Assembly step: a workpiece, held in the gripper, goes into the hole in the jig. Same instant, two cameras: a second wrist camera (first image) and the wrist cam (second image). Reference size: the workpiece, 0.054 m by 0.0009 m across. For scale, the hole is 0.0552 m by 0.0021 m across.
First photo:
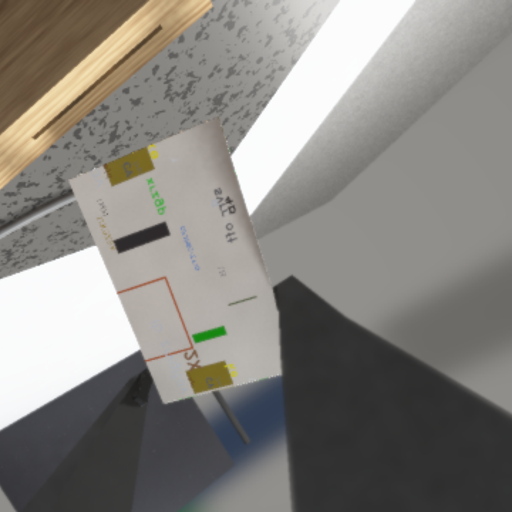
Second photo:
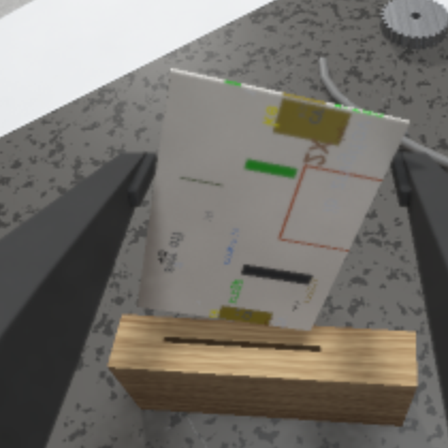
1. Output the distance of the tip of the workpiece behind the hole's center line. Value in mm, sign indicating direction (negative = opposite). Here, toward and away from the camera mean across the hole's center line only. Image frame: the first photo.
-3

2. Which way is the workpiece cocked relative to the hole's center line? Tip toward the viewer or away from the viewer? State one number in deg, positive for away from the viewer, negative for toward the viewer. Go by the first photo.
-14

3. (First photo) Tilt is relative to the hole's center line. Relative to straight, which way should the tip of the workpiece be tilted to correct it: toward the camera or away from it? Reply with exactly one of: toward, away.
away

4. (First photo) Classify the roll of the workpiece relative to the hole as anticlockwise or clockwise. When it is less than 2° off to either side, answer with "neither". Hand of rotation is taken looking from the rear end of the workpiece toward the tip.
Anticlockwise

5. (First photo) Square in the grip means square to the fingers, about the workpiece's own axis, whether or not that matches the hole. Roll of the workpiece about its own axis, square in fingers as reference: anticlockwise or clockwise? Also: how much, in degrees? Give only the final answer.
Anticlockwise, 1°

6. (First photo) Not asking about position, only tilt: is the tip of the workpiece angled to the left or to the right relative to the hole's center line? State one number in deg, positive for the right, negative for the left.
13

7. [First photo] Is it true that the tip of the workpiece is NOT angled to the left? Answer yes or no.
yes
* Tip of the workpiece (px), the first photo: [139, 149]
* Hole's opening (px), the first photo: [94, 85]
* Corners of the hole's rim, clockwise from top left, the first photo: [31, 137], [159, 24], [162, 29], [35, 139]
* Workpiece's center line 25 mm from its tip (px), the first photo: [168, 227]
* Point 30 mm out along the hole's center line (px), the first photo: [144, 164]
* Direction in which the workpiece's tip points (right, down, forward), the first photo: [-0.32, -0.91, -0.27]
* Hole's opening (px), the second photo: [241, 344]
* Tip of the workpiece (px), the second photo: [226, 318]
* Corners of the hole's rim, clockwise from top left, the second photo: [164, 336], [320, 346], [320, 352], [163, 342]
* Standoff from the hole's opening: 26 mm
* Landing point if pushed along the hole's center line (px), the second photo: [235, 350]
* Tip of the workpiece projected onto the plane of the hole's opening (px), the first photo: [94, 77]
